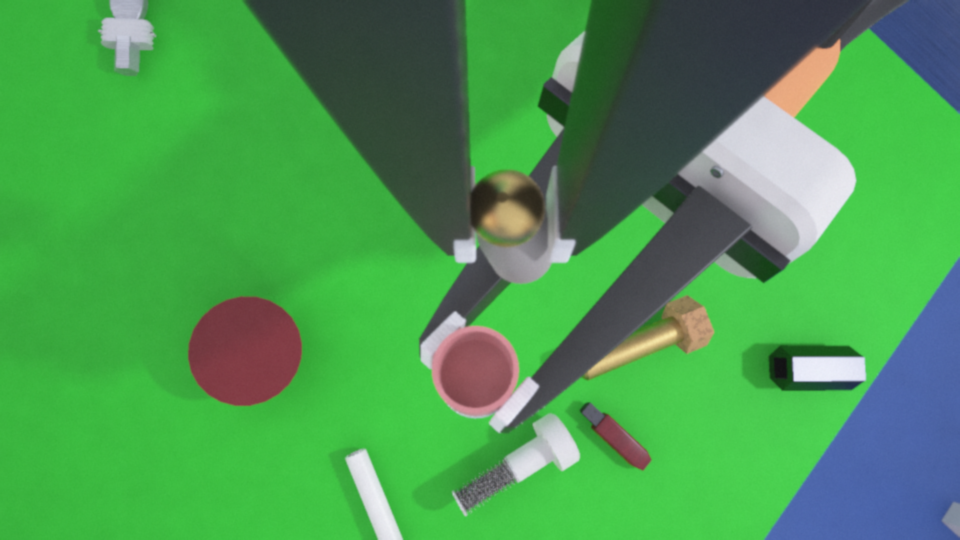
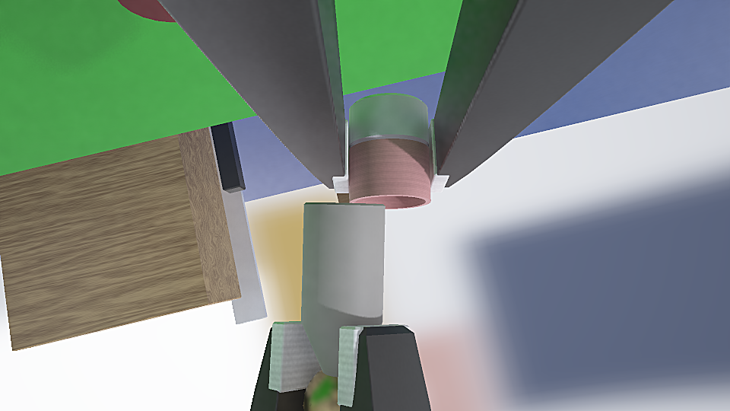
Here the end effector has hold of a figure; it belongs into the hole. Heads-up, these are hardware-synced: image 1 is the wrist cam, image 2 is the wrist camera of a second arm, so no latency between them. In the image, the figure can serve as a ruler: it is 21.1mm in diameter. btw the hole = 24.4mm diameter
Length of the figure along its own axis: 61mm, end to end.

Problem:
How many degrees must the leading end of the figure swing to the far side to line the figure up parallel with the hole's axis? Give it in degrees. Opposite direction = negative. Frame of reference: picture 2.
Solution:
9
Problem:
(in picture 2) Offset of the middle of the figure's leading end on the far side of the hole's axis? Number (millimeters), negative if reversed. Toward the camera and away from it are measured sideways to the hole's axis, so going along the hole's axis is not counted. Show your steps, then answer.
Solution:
Leading end at (344, 203), hole at (389, 202)
Gap along the axis ≈ 6.8 mm
Pushed straight in, it lands at (344, 177)
Its miss has a component of 24.9 px to the near side
Scale that way ≈ 0.66 px/mm
Offset = 24.9 / 0.66 = 37.7 mm
So: -37.7
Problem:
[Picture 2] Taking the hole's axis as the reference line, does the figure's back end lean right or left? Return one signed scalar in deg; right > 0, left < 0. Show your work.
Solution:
Leading end at (344, 203)
30 mm back along its center line: (342, 319)
If it were straight, that would be at (345, 322)
The difference has a component of 4.1 px left
At about 3.94 px/mm, that's 4.1 / 3.94 = 1.0 mm
Its back end leans asin(1.0 / 30) = 2° that way, so its leading end points right
So: -2
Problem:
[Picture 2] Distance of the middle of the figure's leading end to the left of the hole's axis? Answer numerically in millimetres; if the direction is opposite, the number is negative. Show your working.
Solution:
Leading end at (344, 203), hole at (389, 202)
Gap along the axis ≈ 6.8 mm
Pushed straight in, it lands at (344, 177)
Its miss has a component of 44.2 px left
Scale that way ≈ 3.31 px/mm
Offset = 44.2 / 3.31 = 13.4 mm
So: 13.4
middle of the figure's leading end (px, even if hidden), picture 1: (521, 252)
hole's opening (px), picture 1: (475, 368)
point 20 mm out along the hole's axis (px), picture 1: (474, 360)
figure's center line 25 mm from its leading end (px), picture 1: (515, 234)
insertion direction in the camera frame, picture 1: [-0.01, 0.28, 0.96]
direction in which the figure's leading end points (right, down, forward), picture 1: [0.13, 0.18, 0.98]
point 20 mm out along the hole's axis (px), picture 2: (391, 261)
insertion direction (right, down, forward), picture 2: [-0.01, -0.98, 0.17]
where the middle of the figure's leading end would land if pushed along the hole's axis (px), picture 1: (520, 258)
